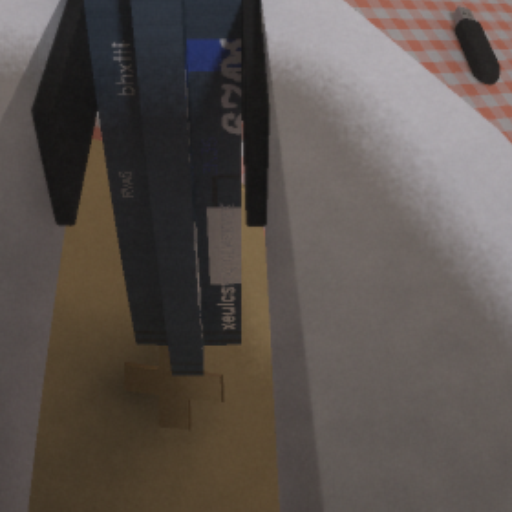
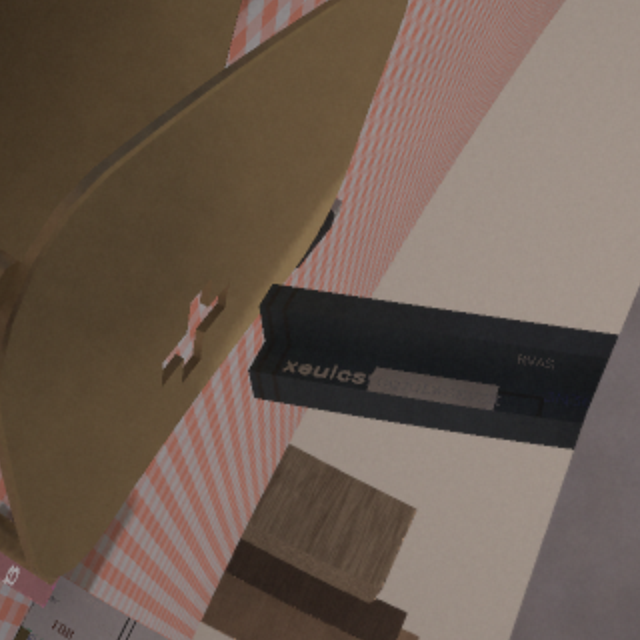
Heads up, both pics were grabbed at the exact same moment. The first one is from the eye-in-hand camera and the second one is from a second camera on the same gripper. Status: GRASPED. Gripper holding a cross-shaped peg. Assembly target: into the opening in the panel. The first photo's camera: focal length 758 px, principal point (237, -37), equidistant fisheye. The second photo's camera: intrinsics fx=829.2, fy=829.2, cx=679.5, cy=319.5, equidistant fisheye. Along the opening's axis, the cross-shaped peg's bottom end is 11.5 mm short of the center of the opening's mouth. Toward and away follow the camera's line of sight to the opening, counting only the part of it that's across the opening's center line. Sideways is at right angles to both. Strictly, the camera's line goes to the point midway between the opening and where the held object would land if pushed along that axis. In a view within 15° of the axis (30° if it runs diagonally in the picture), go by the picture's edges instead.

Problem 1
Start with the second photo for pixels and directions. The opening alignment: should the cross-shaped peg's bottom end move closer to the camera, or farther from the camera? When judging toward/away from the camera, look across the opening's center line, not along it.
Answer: closer
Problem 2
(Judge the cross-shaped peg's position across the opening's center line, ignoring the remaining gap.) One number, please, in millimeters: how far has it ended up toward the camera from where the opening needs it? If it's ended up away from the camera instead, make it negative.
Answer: -3.0 mm
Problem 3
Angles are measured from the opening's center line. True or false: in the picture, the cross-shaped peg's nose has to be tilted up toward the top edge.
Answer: True
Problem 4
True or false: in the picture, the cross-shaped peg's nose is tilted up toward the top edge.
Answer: False
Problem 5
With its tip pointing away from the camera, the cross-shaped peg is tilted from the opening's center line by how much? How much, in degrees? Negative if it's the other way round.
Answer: 11
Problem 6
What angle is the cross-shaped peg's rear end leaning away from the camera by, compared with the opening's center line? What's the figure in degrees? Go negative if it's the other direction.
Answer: -11
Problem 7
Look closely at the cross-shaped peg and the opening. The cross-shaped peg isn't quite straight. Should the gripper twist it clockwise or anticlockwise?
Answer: anticlockwise
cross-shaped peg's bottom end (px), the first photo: (189, 333)
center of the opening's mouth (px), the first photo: (174, 382)
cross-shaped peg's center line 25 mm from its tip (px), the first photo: (181, 247)
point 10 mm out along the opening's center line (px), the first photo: (189, 362)
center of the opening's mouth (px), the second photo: (195, 333)
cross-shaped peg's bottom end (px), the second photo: (273, 343)
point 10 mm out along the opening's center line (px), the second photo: (248, 363)
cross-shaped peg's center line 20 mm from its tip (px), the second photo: (392, 362)
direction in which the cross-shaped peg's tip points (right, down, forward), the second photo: [-0.98, -0.14, -0.11]
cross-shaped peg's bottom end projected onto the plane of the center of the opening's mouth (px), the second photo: (213, 309)
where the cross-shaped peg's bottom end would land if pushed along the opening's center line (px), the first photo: (172, 357)
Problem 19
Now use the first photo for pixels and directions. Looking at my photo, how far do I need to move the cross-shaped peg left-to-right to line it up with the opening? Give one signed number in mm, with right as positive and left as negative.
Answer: +3.2 mm
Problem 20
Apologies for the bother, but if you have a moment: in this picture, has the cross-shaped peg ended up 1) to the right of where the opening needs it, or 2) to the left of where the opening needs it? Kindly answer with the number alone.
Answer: 2
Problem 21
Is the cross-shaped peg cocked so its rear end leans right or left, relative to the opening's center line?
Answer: left
